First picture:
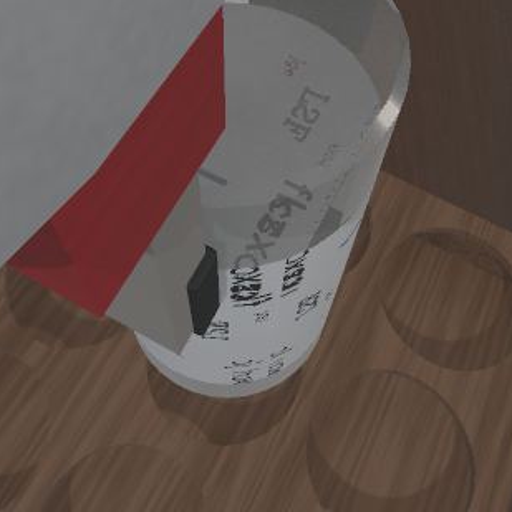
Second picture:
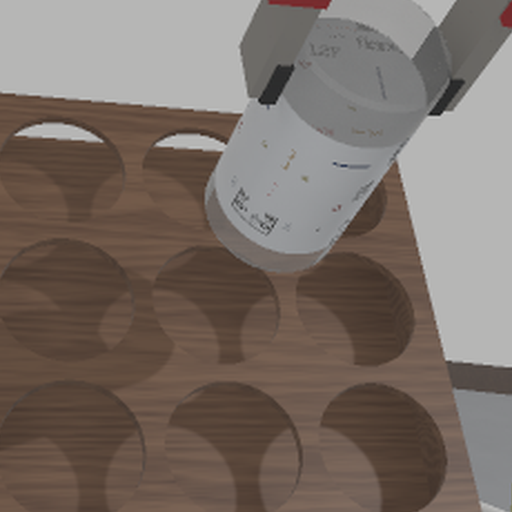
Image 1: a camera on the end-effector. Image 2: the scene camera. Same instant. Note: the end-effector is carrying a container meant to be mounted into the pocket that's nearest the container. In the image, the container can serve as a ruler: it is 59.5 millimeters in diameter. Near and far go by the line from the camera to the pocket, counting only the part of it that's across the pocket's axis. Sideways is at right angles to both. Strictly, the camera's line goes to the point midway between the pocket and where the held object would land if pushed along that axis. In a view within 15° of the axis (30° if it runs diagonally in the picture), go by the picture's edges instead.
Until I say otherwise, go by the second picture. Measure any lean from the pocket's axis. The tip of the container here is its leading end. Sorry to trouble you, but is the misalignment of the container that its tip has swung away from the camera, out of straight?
Yes
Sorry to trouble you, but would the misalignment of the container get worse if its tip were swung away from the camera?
Yes
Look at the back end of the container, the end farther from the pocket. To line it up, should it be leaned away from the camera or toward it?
Away
